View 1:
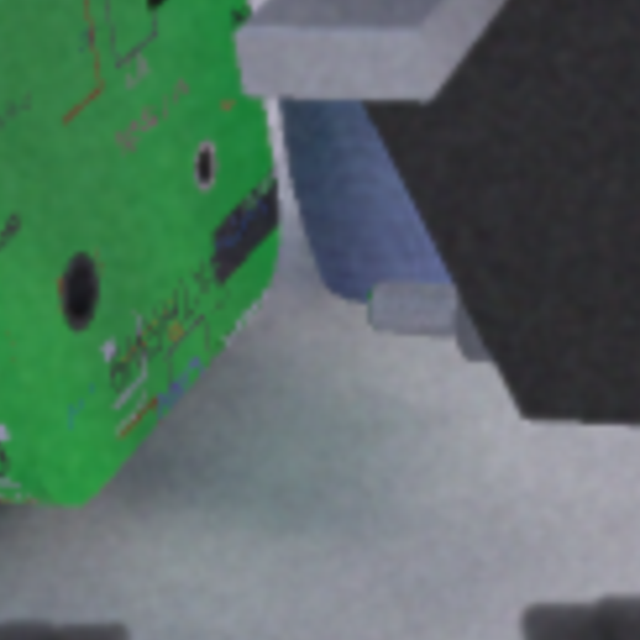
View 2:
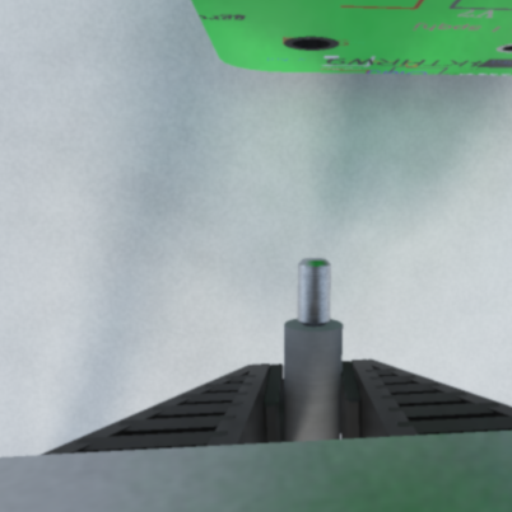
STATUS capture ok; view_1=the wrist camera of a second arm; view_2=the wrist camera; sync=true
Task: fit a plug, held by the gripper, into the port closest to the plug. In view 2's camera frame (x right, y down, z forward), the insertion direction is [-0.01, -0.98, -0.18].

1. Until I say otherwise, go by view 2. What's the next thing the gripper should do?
It's lined up and straight, so push it straight in.
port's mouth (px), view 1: (80, 292)
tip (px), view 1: (373, 306)
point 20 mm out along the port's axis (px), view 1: (253, 301)
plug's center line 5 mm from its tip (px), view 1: (418, 309)
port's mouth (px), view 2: (311, 43)
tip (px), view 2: (314, 259)
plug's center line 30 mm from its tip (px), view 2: (312, 430)
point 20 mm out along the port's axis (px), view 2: (313, 175)
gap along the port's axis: 0.0335 m
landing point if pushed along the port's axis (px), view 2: (311, 43)
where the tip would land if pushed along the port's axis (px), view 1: (79, 290)
